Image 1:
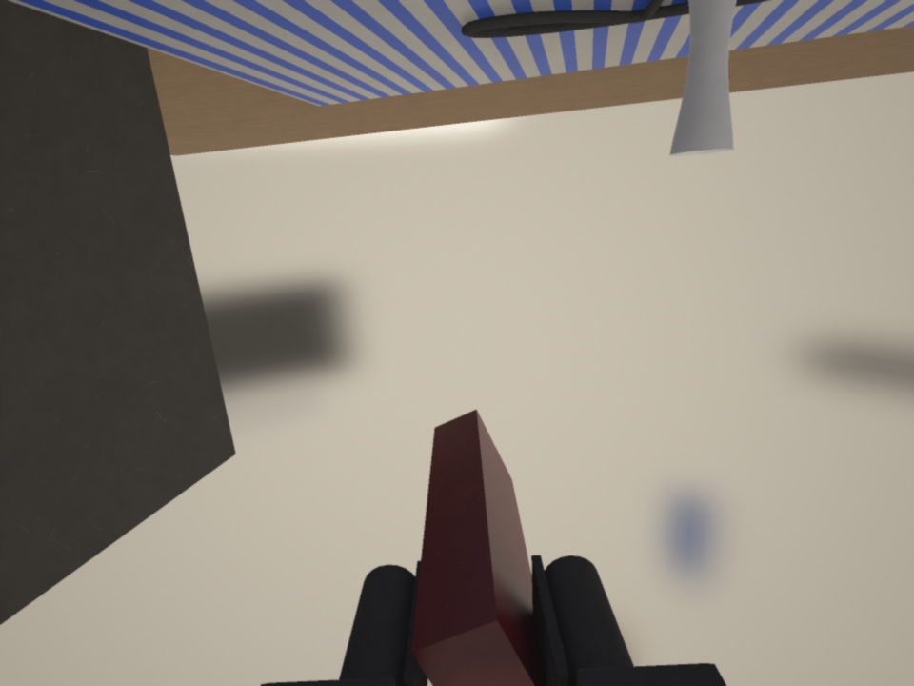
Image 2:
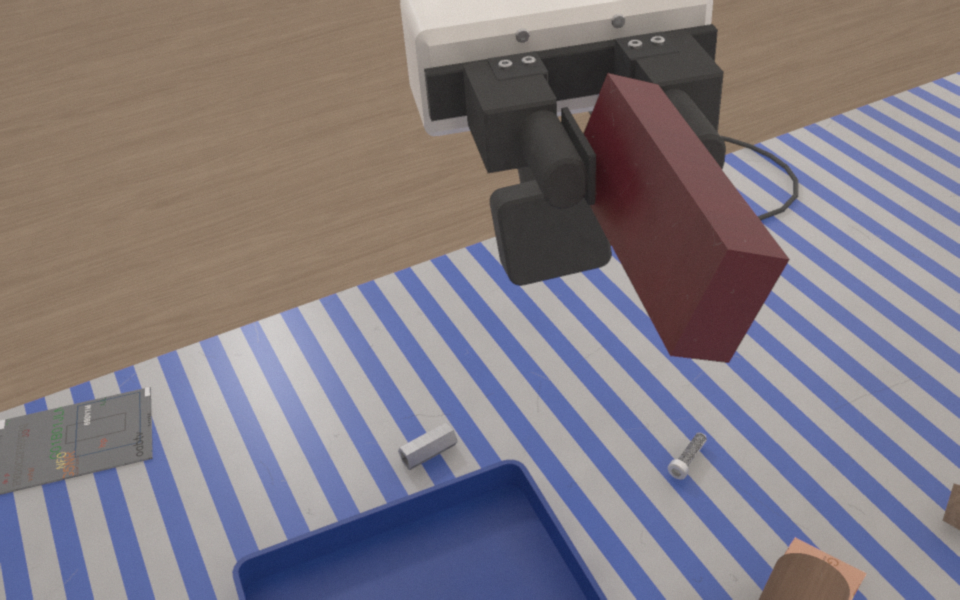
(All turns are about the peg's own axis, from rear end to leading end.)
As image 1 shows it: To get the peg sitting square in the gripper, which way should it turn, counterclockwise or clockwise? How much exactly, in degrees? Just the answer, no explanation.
22° clockwise
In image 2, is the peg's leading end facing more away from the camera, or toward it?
toward
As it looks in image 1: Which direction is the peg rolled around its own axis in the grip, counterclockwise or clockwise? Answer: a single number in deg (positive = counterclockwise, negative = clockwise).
22
